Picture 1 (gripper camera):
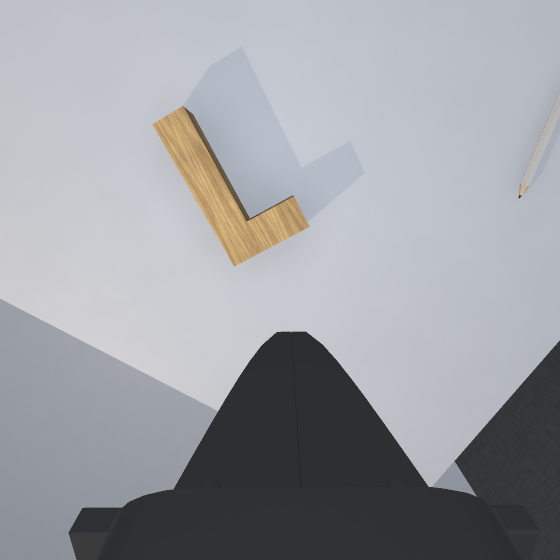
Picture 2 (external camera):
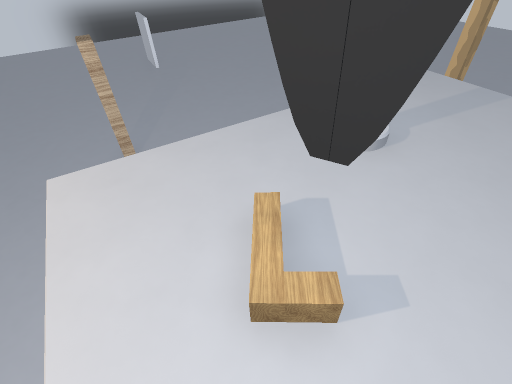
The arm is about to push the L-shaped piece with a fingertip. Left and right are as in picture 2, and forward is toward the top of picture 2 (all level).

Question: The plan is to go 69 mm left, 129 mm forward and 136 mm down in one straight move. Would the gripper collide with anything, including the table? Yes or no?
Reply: No
